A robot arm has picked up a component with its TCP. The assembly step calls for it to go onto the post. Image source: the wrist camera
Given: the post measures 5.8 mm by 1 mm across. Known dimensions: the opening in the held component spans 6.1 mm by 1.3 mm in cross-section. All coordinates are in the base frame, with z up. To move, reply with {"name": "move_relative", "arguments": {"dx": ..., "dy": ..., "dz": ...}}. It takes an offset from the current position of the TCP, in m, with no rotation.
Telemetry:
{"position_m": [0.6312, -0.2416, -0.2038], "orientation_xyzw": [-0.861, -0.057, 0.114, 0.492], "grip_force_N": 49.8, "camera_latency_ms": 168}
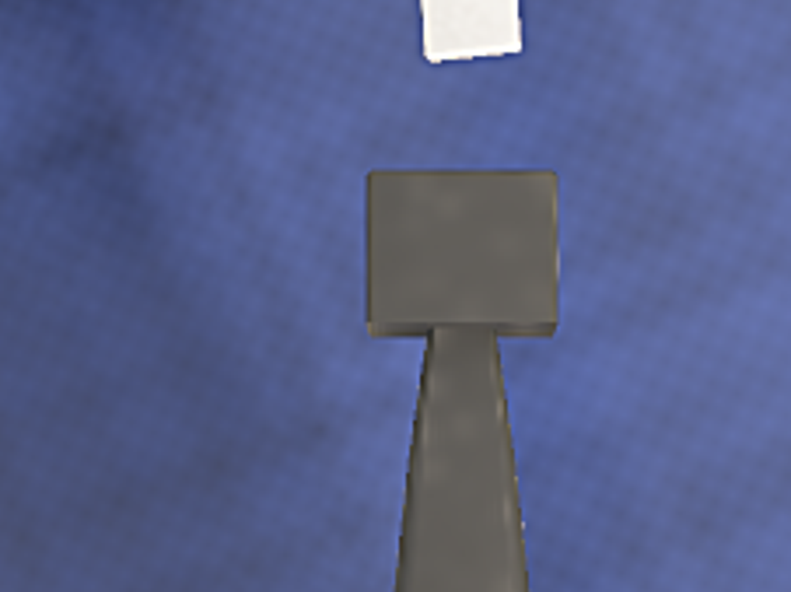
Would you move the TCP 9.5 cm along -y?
{"name": "move_relative", "arguments": {"dx": 0.0000, "dy": -0.0950, "dz": 0.0000}}
